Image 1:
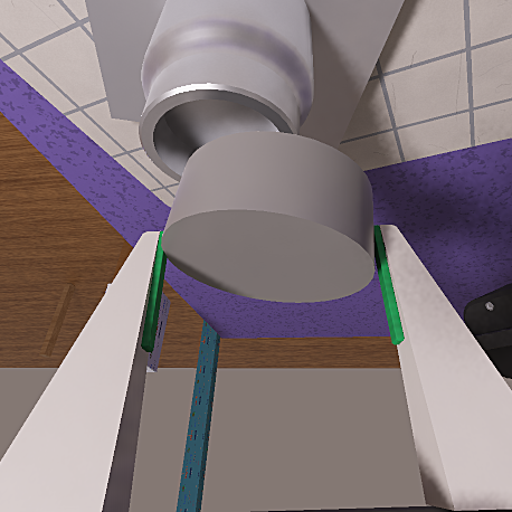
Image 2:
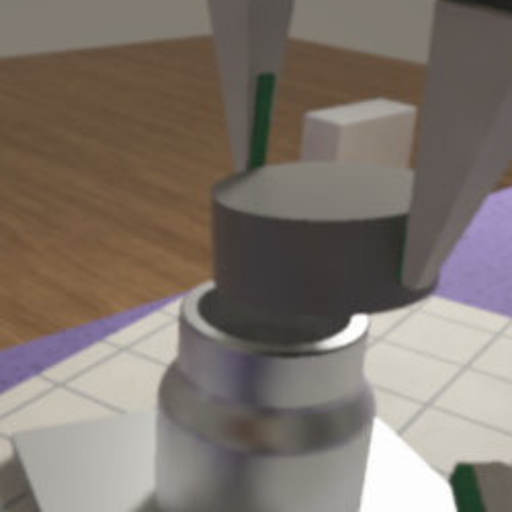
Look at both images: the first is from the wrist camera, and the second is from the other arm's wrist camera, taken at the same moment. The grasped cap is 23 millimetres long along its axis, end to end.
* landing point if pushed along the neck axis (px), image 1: [278, 151]
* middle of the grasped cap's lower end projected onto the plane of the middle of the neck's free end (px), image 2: [316, 338]
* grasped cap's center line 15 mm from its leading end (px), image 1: [269, 238]

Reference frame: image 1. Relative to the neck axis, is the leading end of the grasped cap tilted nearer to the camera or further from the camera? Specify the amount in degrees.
2.2 deg nearer

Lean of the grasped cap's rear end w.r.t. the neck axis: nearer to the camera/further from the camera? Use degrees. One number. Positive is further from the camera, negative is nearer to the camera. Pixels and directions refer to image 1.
2.2
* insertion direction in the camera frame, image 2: [-0.03, 0.89, 0.46]
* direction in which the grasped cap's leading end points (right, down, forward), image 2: [0.04, 0.91, 0.40]
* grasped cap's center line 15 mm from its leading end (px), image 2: [325, 220]

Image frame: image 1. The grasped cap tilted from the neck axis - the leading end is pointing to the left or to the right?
right

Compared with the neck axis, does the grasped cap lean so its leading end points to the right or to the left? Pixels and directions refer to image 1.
right

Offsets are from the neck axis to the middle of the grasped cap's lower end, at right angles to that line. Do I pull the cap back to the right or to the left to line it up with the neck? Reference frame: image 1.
left
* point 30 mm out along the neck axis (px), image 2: [283, 208]
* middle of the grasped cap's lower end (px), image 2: [323, 276]
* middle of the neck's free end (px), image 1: [219, 149]
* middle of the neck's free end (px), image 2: [274, 309]
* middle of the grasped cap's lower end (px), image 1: [276, 194]
